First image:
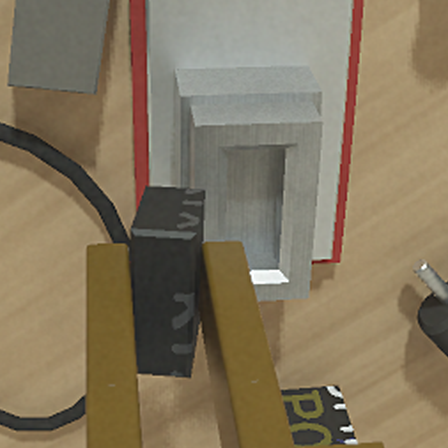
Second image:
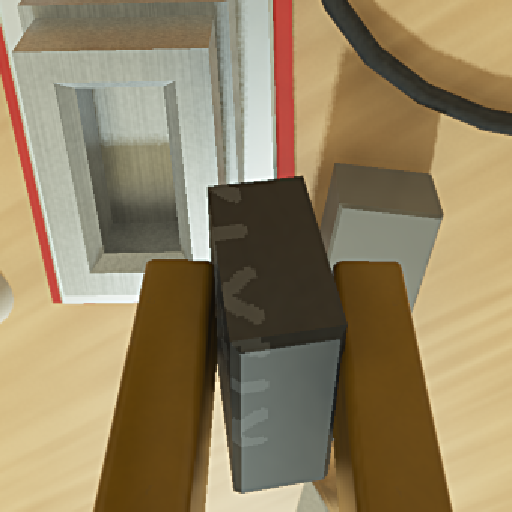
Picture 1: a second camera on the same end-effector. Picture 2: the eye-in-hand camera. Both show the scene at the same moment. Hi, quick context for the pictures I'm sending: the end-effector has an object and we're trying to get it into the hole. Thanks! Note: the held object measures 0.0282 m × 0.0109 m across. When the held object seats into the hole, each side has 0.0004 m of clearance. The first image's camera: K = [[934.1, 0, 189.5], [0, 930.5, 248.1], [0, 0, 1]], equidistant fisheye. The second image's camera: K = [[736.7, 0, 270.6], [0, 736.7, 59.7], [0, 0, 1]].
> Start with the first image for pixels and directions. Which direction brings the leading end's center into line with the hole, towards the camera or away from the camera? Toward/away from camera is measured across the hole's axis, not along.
away
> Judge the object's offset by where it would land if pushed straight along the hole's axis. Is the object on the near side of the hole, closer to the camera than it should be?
Yes
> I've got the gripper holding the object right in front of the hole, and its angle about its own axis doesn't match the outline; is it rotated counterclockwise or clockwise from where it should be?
It's rotated 2° clockwise from where it should be.
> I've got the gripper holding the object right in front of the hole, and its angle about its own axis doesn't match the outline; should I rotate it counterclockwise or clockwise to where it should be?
Rotate it 2° counterclockwise.
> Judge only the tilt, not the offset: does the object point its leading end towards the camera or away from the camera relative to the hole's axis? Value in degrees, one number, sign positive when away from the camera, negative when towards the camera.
10
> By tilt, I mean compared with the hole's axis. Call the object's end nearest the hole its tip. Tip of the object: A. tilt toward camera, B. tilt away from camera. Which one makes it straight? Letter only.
A
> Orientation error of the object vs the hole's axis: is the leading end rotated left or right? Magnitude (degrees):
right, 8°
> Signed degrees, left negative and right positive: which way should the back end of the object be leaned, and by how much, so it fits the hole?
+8°
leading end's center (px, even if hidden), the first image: (174, 255)
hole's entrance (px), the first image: (255, 217)
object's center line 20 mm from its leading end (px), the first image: (162, 305)
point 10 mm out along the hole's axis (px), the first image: (263, 243)
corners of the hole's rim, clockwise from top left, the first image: (228, 155), (287, 153), (280, 274), (225, 277)
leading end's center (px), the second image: (253, 258)
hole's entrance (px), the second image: (129, 184)
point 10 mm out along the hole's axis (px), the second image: (115, 233)
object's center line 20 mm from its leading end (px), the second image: (284, 413)
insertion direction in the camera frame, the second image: [0.00, -0.48, 0.88]
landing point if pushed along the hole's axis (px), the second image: (256, 187)
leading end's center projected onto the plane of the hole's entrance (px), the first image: (168, 217)
